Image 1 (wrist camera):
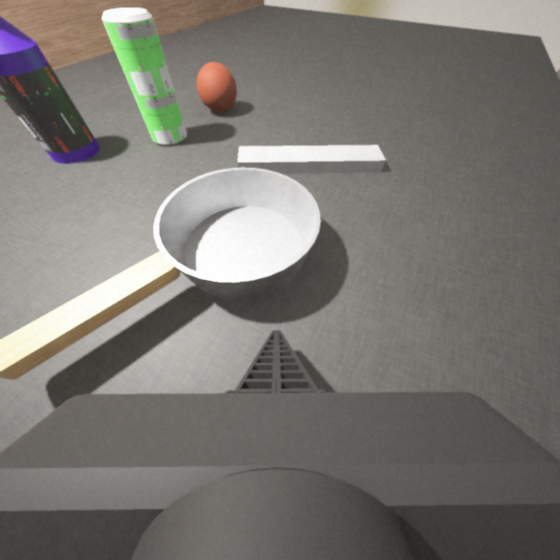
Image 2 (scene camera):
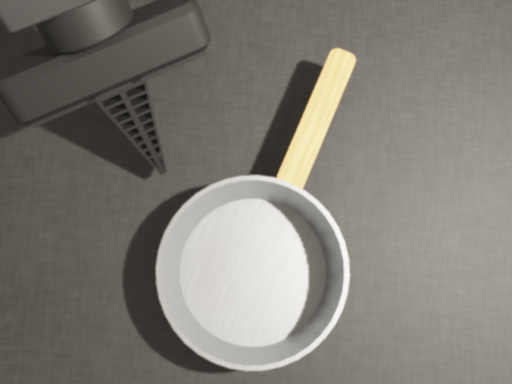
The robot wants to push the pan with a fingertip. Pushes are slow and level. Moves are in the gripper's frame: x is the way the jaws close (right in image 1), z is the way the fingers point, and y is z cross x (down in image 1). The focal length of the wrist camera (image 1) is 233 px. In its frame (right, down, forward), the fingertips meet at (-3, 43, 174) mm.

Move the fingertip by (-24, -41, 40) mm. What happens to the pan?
It slides along with almost no turn.

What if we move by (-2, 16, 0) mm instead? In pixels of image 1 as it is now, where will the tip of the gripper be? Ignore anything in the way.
(273, 357)

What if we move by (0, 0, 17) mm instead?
(276, 329)
